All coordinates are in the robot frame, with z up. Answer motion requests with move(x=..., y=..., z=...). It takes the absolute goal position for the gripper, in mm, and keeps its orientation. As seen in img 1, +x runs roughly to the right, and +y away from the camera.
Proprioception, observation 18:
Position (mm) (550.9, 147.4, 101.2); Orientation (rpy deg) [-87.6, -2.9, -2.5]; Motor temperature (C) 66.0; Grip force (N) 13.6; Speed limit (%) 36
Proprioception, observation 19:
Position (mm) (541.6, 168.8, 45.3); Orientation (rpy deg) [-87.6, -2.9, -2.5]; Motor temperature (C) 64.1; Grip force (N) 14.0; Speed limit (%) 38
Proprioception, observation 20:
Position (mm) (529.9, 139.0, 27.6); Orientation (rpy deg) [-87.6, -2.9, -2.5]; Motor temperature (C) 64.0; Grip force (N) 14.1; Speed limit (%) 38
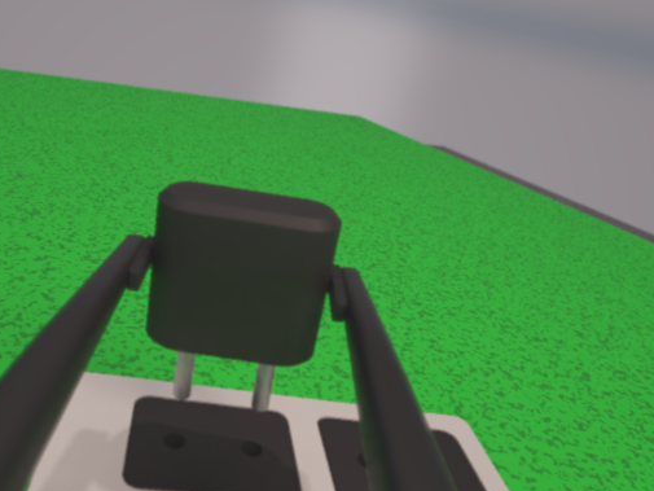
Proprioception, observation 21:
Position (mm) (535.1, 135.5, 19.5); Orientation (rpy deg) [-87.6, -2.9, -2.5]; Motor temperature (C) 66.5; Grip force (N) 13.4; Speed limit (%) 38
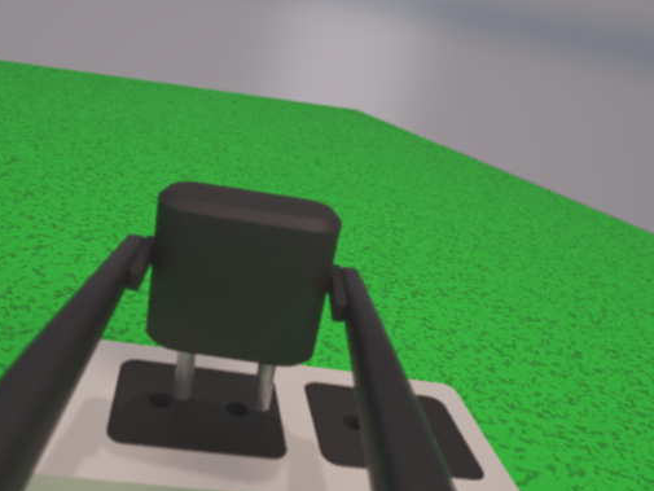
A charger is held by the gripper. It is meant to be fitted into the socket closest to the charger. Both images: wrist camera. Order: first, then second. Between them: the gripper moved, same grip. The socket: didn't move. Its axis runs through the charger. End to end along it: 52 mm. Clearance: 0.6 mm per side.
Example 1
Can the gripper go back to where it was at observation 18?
move(x=550.9, y=147.4, z=101.2)
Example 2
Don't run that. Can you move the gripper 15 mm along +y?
move(x=535.1, y=150.5, z=19.5)
